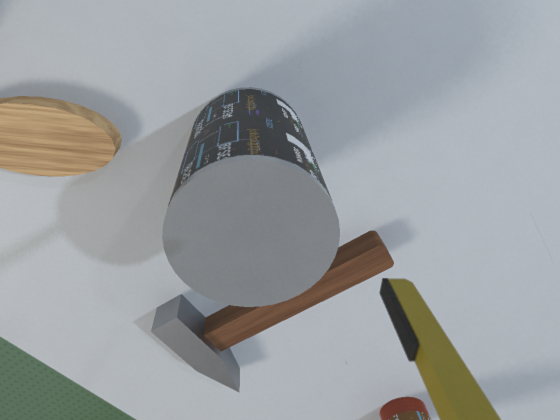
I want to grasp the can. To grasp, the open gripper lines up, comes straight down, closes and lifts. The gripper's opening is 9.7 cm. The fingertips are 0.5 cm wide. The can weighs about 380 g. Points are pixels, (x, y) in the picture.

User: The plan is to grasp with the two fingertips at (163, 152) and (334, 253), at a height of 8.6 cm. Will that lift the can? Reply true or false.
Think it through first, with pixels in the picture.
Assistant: Way in: clear.
The fingers overlap it by 2.4 cm from their tips.
Width at the pads: 7.3 cm
Once gripped, the pads press on it about 5° from head-on.
Weight: about 380 g
Center of mass: (249, 182), 0.5 cm horizontally from the middle of where it's gripped
The pads can hold that.
Answer: true
